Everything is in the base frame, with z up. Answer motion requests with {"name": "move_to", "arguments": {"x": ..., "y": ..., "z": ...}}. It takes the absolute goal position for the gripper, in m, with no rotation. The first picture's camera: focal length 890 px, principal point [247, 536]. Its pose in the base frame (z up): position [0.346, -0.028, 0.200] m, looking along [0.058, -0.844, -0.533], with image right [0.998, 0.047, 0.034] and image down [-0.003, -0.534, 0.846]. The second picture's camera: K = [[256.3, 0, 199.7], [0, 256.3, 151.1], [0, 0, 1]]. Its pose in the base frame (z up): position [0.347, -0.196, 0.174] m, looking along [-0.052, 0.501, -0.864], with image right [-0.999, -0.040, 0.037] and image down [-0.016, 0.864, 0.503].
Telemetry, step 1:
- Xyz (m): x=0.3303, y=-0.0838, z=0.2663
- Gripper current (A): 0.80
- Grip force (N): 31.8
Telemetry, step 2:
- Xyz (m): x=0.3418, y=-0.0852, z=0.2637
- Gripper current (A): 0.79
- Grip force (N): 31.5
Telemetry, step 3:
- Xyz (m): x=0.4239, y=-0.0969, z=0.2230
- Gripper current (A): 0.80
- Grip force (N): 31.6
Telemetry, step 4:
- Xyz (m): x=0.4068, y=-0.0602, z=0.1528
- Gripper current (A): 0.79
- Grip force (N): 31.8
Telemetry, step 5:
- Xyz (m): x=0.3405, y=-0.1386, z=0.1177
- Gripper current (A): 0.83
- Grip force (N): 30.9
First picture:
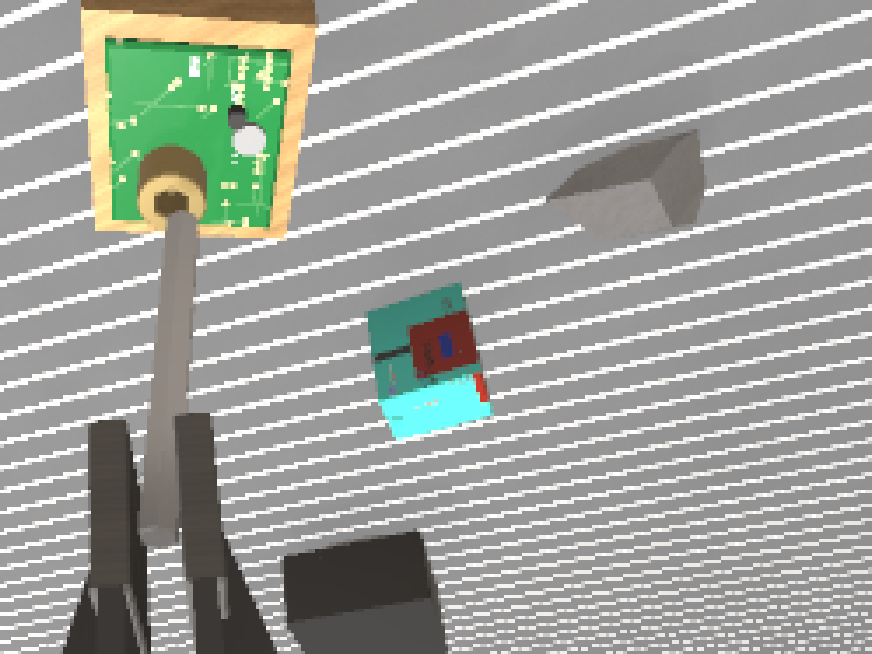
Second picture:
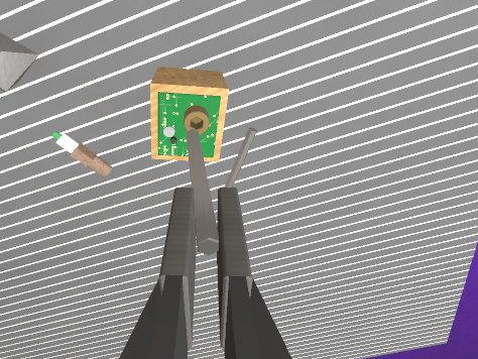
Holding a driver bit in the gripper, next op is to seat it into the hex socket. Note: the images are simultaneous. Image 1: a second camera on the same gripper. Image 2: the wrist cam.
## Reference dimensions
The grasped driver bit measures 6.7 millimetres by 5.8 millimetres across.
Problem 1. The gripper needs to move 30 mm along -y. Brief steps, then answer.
Now at x=0.3405, y=-0.1386, z=0.1177
Move by x=0.0000, y=-0.0300, z=0.0000
x: 0.3405 + 0.0000 = 0.3405
y: -0.1386 - 0.0300 = -0.1686
z: 0.1177 + 0.0000 = 0.1177
Answer: {"name": "move_to", "arguments": {"x": 0.3405, "y": -0.1686, "z": 0.1177}}
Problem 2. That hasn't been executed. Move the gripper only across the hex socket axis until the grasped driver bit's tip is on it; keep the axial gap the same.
{"name": "move_to", "arguments": {"x": 0.3382, "y": -0.1408, "z": 0.1177}}
